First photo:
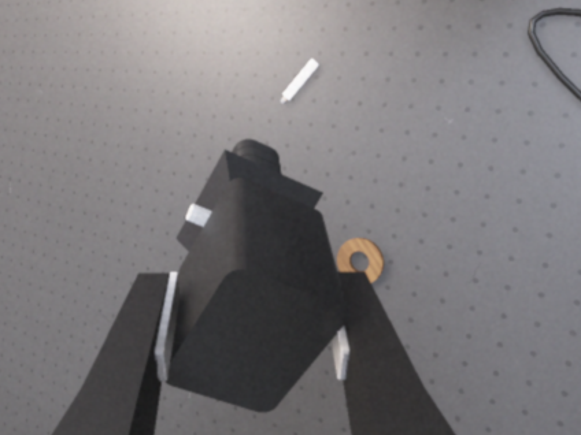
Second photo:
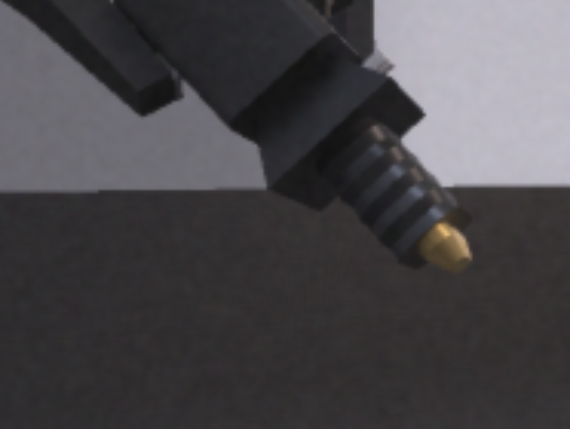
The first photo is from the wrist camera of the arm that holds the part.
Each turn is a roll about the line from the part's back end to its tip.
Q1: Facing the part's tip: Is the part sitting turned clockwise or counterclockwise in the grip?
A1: counterclockwise
